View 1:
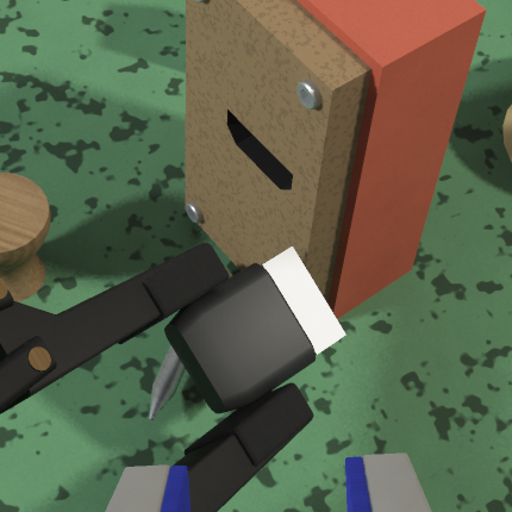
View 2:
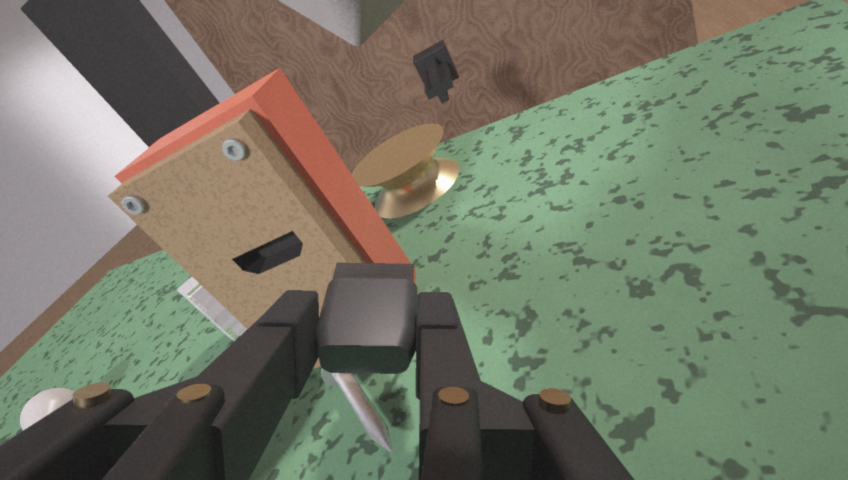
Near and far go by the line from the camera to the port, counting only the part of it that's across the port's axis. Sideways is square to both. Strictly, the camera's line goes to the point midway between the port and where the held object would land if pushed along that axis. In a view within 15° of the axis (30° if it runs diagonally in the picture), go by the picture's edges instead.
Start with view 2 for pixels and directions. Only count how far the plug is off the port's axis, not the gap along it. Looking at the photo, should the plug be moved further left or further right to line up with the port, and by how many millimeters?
Further left, 33 mm
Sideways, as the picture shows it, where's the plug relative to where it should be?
Too far right
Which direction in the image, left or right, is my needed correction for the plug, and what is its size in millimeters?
Left, 33 mm
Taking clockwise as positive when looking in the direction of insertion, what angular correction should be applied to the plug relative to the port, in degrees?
-28°
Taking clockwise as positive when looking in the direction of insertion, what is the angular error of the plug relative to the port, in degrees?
28°
